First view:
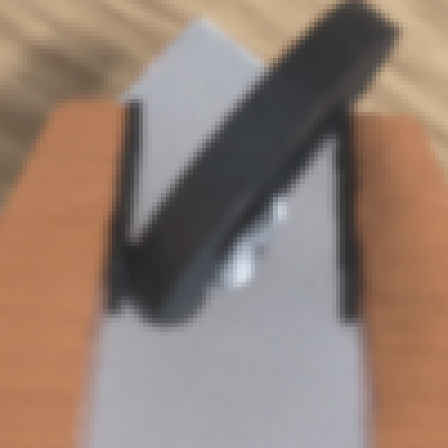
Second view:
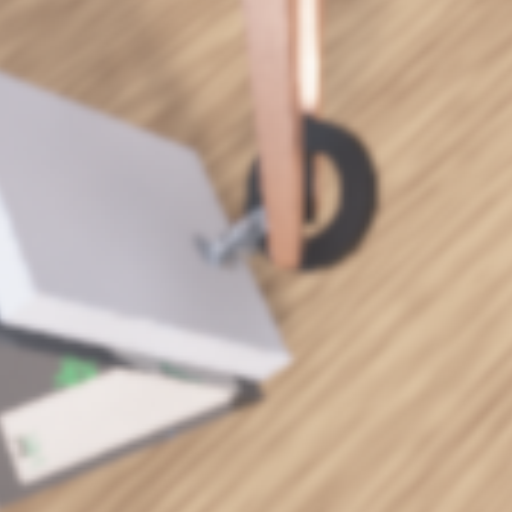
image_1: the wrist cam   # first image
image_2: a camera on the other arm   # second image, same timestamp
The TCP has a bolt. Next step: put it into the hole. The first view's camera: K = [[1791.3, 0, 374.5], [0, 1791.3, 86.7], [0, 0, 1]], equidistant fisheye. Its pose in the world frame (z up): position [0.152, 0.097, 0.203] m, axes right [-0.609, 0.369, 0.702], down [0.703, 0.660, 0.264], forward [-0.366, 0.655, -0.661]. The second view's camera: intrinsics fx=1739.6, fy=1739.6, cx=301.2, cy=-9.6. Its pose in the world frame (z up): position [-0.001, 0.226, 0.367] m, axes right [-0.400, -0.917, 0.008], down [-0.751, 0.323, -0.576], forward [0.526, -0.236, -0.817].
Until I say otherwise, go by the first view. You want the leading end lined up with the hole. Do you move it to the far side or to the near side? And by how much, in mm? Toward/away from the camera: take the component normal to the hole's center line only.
1.5 mm to the near side
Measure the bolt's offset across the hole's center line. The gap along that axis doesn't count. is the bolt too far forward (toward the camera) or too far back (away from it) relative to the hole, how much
too far back, 1.5 mm
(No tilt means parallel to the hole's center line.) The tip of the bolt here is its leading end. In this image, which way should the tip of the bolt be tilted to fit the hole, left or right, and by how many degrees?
Right, 8 degrees
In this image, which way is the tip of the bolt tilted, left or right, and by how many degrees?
Left, 8 degrees
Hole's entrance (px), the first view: (165, 287)
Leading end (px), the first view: (216, 254)
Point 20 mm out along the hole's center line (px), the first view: (158, 193)
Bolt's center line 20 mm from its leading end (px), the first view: (260, 157)
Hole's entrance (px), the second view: (206, 250)
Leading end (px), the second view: (221, 256)
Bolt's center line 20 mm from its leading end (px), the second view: (313, 193)
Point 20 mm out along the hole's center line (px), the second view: (299, 181)
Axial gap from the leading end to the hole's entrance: 2.9 mm
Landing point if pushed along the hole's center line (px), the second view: (208, 266)
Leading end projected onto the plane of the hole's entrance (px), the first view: (216, 266)
